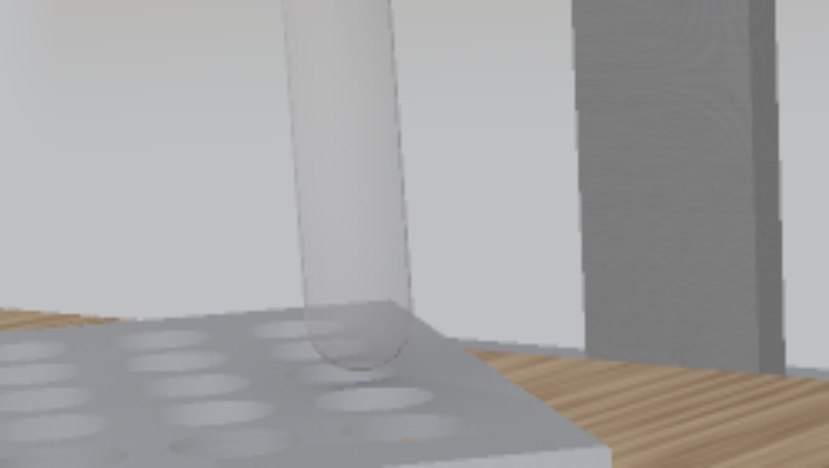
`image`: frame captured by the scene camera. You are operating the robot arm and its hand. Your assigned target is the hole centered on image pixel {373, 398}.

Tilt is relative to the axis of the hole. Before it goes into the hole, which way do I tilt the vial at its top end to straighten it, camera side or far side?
Camera side

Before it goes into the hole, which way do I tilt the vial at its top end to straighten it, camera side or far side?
Camera side

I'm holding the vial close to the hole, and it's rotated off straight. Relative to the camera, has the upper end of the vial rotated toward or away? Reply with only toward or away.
away

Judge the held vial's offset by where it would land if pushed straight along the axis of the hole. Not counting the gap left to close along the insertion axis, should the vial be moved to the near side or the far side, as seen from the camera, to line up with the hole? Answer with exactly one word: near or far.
near

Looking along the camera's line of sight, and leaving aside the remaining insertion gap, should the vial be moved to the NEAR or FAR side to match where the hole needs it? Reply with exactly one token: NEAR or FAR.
NEAR

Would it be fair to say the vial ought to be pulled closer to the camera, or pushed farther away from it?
pulled

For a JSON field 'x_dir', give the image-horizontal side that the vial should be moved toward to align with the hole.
right
